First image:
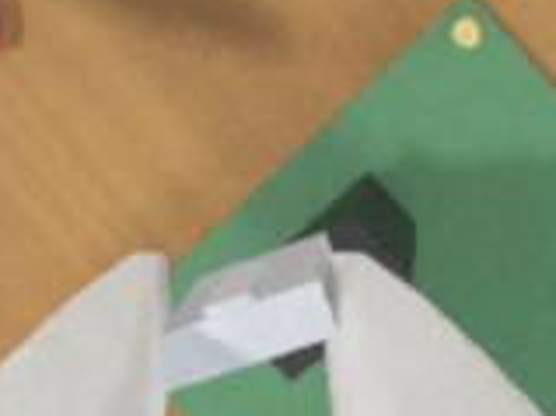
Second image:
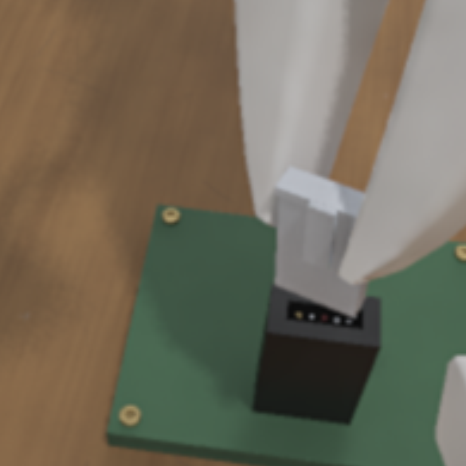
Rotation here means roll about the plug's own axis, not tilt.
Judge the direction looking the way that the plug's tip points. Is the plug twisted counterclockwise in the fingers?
yes
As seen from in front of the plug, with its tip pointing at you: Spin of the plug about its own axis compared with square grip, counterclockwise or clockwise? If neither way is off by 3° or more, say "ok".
clockwise
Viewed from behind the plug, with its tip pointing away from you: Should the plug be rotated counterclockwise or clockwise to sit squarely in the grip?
clockwise
